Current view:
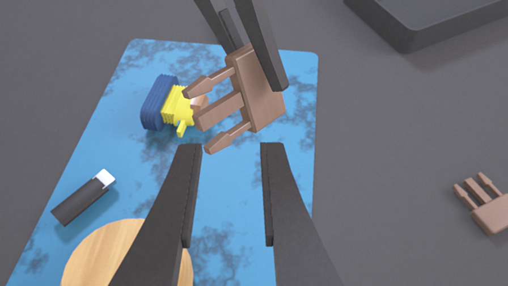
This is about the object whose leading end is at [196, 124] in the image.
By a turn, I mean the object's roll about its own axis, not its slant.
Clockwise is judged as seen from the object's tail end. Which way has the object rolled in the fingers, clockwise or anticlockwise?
Anticlockwise
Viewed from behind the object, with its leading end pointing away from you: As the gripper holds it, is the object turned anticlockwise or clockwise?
Anticlockwise
